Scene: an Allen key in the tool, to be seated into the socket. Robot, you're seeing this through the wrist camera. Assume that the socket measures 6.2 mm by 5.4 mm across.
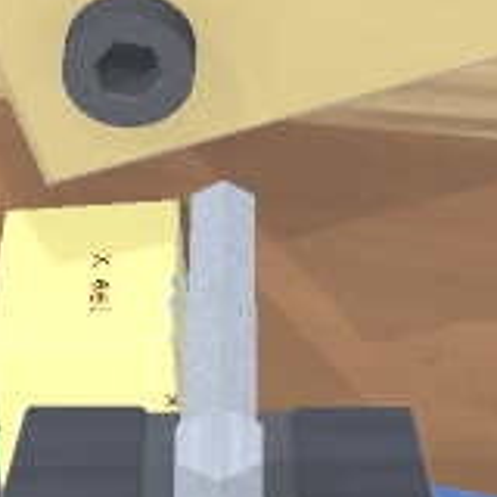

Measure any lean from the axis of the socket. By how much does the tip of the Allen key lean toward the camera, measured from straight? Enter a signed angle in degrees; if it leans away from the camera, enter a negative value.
-2°
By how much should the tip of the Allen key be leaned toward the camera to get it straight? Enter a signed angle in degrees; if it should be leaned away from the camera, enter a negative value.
2°
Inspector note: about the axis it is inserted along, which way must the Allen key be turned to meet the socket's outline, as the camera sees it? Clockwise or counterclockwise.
counterclockwise
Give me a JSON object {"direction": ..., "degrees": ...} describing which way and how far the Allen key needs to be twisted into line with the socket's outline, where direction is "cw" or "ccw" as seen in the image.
{"direction": "ccw", "degrees": 19}
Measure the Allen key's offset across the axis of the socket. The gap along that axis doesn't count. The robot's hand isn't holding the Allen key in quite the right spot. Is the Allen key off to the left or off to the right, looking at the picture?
It's off to the right.
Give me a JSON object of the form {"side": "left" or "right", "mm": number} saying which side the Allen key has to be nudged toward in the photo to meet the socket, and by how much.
{"side": "left", "mm": 8.6}
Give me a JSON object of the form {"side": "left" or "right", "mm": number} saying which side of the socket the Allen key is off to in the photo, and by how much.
{"side": "right", "mm": 8.6}
